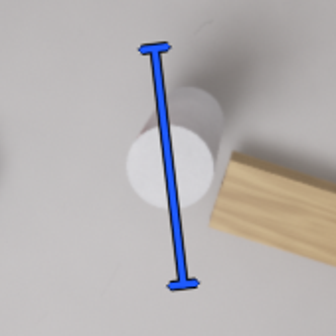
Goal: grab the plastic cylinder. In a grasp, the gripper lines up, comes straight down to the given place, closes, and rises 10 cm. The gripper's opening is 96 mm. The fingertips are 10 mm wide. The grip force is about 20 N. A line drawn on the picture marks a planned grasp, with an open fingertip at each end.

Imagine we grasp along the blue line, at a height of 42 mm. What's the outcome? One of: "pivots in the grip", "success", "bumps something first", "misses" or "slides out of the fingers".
success
